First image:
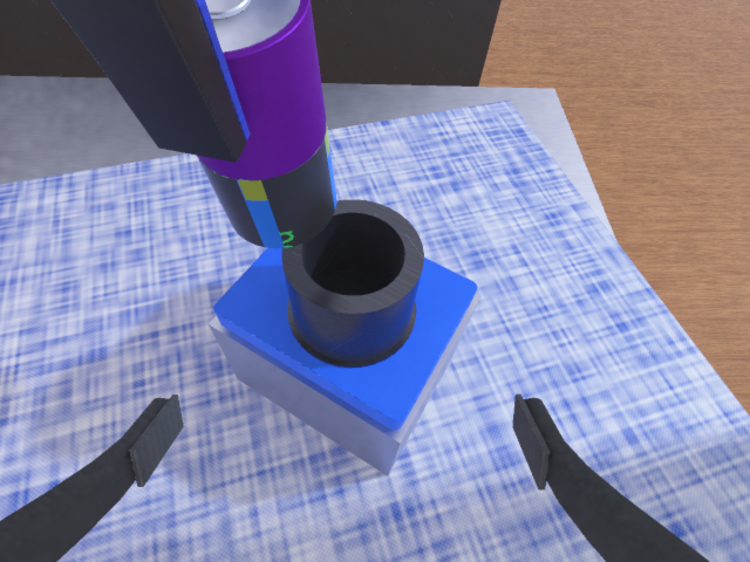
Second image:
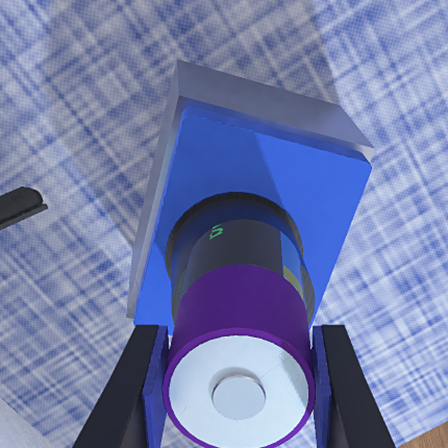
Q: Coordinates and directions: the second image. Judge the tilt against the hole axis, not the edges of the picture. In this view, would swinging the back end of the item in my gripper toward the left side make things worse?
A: Yes
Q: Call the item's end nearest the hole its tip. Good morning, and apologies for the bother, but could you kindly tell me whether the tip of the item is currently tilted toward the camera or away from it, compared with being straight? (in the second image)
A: Away
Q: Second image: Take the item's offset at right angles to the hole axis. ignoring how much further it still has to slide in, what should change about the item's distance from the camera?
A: make it farther
